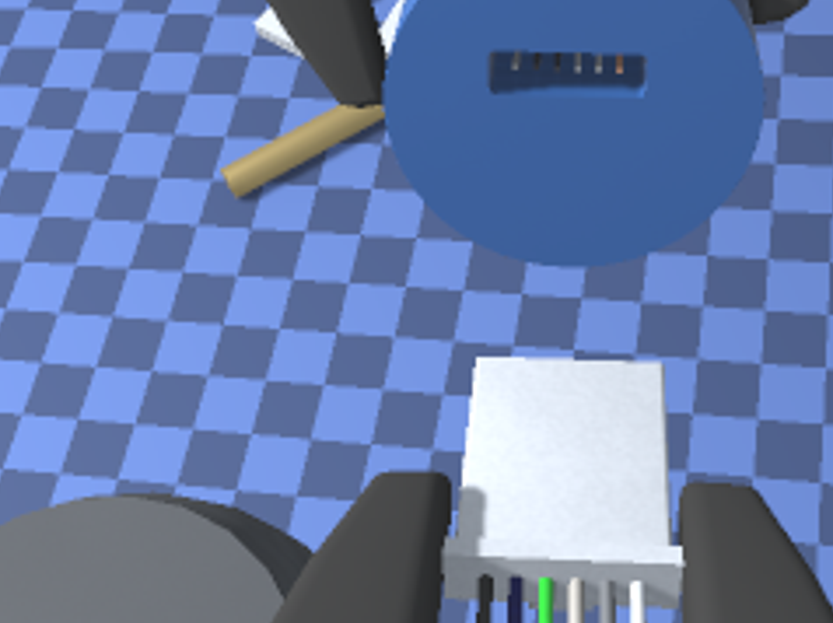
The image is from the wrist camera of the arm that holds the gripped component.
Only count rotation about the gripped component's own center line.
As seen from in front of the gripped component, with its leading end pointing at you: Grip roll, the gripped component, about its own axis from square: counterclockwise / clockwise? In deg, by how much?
0°
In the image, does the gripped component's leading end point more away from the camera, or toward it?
Away
